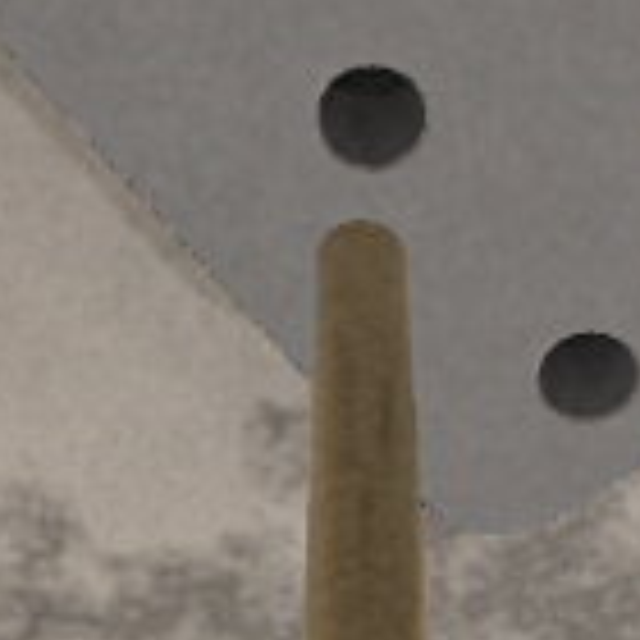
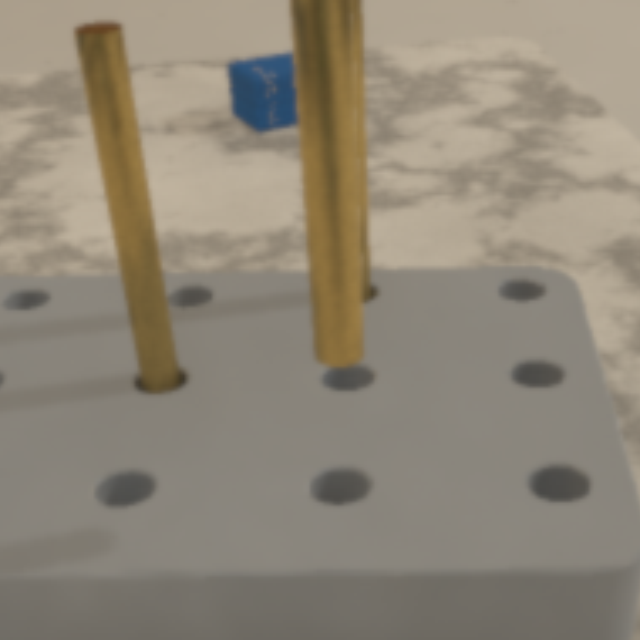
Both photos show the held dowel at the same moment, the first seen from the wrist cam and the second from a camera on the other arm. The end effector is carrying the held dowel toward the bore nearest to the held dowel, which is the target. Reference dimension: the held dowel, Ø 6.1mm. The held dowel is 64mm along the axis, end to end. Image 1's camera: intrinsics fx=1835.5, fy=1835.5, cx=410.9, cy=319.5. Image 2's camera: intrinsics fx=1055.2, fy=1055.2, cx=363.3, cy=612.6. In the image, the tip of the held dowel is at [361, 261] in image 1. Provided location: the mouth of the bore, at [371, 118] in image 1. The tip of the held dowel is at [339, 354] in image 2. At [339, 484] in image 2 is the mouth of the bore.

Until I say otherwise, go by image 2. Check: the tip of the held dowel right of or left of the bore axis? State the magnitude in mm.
Right, 0.9 mm
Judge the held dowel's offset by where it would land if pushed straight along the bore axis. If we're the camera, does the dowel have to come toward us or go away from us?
away from us
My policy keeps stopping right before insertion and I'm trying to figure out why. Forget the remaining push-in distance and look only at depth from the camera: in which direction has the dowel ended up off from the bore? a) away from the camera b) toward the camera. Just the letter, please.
b
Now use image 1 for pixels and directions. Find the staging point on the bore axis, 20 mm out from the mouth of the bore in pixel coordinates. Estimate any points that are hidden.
[374, 232]
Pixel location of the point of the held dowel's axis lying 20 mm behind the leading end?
[363, 417]
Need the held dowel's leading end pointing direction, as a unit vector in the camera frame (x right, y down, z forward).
[-0.03, -0.48, 0.88]
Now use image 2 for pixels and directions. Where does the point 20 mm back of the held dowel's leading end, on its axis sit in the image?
[330, 185]
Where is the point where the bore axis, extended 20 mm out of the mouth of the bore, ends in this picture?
[331, 349]
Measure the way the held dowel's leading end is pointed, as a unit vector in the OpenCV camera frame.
[0.03, 0.74, 0.67]
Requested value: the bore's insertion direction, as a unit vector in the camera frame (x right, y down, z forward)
[0.03, 0.74, 0.67]
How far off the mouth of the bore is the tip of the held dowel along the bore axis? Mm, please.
20.3 mm
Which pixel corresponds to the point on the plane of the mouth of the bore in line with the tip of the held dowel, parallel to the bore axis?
[346, 492]
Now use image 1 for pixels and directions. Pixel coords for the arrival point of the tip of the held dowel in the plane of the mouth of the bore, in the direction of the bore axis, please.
[359, 142]
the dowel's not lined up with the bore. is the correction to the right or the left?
to the right
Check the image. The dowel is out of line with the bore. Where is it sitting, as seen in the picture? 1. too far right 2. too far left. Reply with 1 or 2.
2
